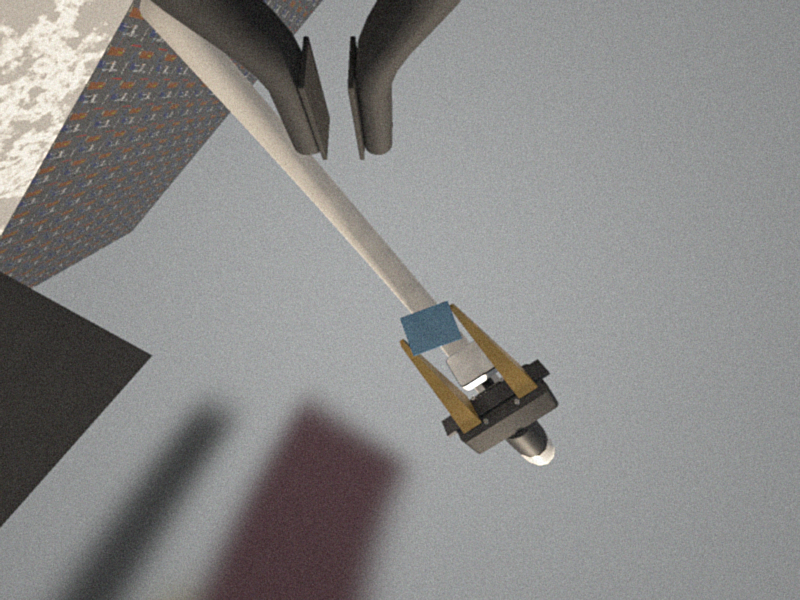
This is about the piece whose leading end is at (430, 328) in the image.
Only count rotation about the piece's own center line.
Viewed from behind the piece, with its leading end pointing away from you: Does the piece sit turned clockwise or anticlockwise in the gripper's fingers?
Anticlockwise
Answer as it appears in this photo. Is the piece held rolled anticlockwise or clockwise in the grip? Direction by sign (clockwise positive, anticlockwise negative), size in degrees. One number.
15
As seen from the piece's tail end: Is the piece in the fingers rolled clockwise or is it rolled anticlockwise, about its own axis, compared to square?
Anticlockwise
